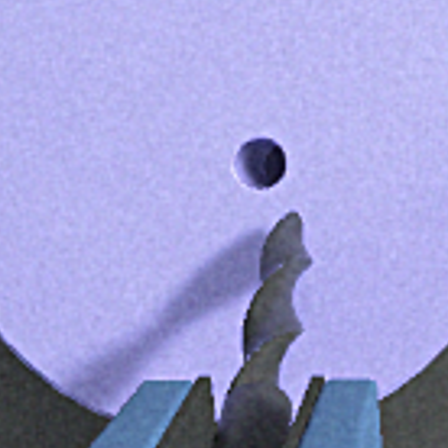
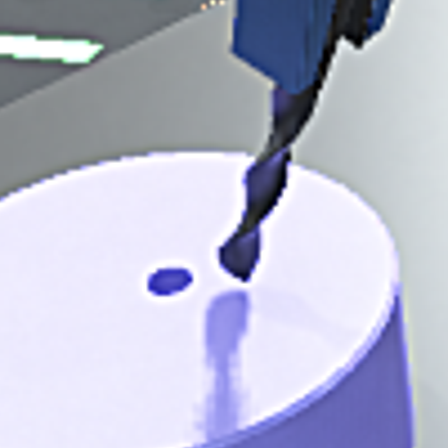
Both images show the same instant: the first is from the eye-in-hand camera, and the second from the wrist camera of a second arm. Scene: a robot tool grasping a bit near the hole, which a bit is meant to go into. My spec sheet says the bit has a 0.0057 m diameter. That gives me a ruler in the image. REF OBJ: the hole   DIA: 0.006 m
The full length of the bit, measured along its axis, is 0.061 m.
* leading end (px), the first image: (292, 233)
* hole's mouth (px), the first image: (259, 164)
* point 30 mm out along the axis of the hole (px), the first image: (173, 157)
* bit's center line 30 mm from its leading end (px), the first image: (262, 383)
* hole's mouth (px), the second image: (169, 280)
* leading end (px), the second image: (233, 268)
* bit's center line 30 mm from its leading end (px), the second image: (291, 104)
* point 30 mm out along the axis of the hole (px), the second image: (130, 91)
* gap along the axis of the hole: 2.1 mm
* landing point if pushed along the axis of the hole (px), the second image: (235, 281)
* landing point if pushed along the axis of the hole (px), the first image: (296, 232)

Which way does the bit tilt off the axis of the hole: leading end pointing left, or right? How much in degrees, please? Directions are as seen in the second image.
left, 20 degrees

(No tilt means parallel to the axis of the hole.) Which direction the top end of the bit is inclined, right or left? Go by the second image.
It is inclined to the right.

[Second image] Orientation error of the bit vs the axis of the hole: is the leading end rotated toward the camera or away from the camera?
away

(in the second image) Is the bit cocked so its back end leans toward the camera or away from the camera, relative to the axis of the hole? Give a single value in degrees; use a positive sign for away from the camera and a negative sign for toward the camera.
-13

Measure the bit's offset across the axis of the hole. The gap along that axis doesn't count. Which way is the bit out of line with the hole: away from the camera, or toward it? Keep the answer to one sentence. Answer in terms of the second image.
It is out of line toward the camera.

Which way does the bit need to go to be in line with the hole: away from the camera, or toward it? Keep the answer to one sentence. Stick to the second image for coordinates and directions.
It needs to go away from the camera.

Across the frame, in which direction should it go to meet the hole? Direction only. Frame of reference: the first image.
left

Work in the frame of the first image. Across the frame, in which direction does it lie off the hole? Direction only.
right

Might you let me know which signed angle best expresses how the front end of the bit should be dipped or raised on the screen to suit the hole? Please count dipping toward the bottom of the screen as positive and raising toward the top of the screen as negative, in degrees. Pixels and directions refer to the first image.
+22°

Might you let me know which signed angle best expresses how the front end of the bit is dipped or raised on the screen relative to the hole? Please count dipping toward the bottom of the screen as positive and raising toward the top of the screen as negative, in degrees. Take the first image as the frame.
-22°

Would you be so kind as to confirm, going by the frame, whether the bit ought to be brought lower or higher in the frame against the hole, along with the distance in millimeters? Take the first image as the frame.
Higher, 8.0 mm
